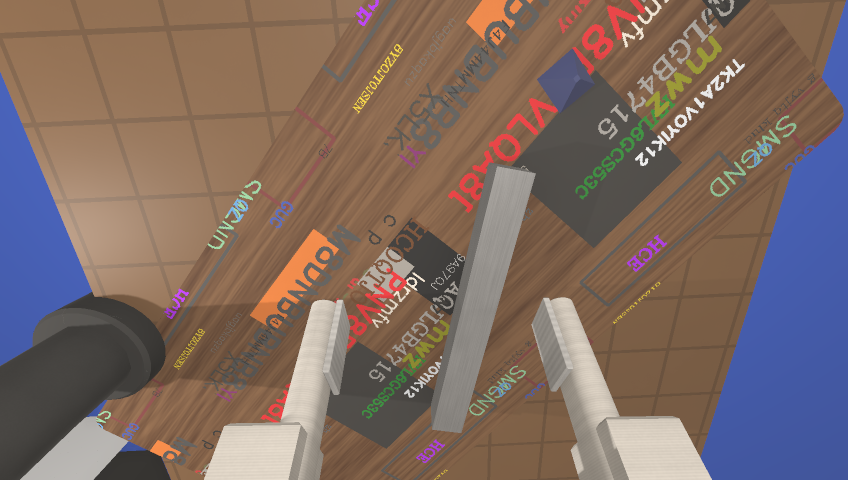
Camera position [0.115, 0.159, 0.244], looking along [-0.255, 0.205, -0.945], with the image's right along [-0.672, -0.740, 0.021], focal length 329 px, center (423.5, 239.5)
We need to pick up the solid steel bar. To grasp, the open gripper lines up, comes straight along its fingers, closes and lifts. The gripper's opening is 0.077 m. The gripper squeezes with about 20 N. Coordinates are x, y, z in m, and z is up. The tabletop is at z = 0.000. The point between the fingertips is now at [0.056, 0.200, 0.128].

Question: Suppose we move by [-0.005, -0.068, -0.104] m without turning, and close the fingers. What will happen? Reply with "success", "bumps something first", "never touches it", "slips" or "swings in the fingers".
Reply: swings in the fingers

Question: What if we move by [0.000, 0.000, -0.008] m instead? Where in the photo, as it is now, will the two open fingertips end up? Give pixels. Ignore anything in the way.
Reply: [350, 303] and [530, 301]

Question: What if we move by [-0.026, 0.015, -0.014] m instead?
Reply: [370, 350] and [531, 348]

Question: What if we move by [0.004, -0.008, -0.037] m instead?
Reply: [366, 258] and [519, 257]

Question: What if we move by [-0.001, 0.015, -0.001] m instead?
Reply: [324, 334] and [508, 332]
